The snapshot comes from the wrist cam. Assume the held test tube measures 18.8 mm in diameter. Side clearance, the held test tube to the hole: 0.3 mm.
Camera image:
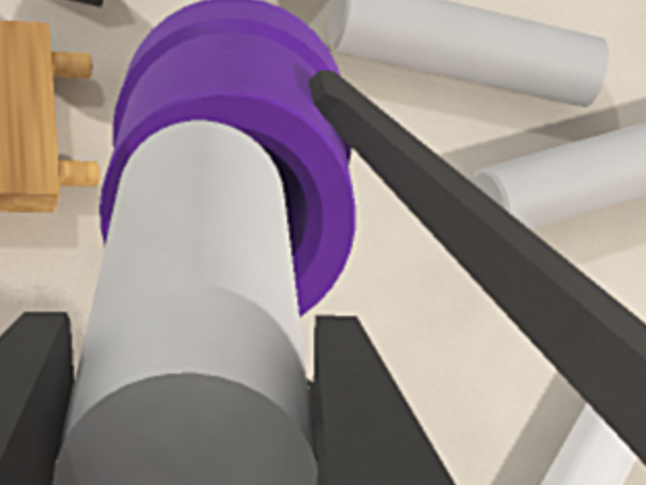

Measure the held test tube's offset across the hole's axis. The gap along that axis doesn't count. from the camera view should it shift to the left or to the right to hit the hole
to the right
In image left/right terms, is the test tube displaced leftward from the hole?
Yes
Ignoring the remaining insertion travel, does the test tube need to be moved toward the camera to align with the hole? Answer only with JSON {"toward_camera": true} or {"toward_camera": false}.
{"toward_camera": false}
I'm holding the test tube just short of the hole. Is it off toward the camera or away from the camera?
It's off toward the camera.
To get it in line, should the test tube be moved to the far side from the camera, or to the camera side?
To the far side from the camera, 5.3 mm.
